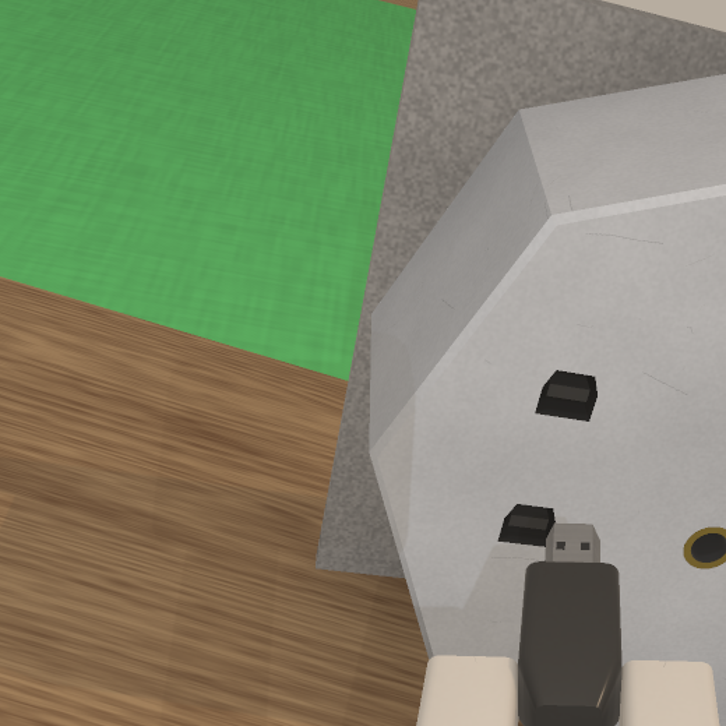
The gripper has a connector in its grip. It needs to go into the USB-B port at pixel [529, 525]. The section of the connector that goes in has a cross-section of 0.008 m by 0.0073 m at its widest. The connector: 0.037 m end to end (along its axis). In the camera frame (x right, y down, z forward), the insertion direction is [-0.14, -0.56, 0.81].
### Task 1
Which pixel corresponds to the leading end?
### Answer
(573, 542)
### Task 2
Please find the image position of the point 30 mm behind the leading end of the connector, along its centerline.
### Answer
(569, 686)
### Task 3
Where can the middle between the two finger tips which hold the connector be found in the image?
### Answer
(569, 692)
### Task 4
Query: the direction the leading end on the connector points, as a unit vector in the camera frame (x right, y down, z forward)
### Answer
[0.01, -0.53, 0.85]
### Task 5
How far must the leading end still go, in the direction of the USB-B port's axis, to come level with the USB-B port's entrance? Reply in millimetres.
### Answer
16 mm
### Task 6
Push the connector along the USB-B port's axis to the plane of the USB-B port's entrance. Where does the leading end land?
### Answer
(558, 477)
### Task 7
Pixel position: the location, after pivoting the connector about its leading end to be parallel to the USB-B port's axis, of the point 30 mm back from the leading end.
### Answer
(605, 692)
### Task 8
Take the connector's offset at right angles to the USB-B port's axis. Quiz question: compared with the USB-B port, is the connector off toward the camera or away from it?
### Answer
Toward it
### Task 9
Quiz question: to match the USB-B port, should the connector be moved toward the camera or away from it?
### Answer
Away from it
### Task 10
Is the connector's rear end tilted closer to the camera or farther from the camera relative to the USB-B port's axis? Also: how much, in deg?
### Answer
closer, 4°
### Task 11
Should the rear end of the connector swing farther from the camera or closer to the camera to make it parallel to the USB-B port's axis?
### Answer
farther
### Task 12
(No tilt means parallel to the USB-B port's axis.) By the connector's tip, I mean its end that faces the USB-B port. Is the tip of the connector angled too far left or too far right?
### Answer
Too far right
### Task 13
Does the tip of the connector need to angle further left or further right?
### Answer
Further left
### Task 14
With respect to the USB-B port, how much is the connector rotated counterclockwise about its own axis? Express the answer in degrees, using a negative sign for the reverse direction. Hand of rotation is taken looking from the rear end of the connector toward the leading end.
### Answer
14
